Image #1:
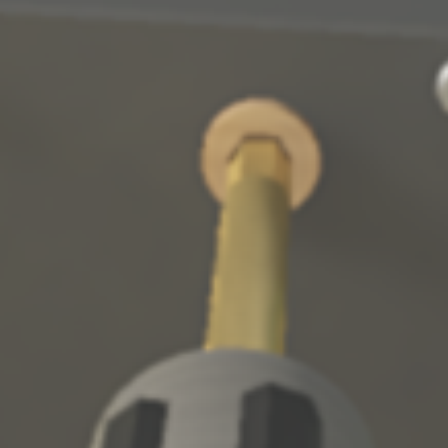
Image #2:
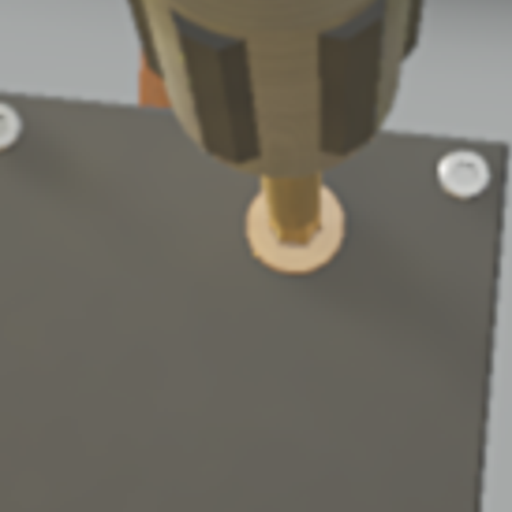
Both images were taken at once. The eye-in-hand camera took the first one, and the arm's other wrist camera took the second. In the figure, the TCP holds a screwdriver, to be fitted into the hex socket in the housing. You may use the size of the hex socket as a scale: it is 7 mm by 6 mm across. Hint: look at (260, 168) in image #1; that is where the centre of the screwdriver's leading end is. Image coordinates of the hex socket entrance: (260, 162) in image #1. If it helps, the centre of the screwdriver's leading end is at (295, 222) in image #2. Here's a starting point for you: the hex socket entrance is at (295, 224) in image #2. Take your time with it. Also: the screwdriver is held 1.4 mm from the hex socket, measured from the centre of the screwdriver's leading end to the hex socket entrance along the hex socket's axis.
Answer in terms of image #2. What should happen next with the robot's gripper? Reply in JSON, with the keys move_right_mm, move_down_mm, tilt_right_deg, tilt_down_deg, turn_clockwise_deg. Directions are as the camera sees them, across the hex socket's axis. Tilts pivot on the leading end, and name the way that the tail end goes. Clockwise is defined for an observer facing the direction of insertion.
{"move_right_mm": 0.0, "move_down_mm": 0.0, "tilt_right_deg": 0, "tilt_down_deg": 0, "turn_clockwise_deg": 3}
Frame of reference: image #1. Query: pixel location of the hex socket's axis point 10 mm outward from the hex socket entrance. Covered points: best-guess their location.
(257, 200)
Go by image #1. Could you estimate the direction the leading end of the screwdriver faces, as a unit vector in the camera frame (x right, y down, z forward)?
[0.00, -0.53, 0.85]
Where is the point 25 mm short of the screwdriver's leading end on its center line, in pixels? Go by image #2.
(291, 170)
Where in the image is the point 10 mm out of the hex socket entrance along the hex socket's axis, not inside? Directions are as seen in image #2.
(293, 205)
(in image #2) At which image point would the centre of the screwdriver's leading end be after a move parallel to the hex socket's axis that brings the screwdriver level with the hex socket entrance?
(295, 224)
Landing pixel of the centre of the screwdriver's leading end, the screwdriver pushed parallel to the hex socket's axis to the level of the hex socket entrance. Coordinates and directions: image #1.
(261, 162)
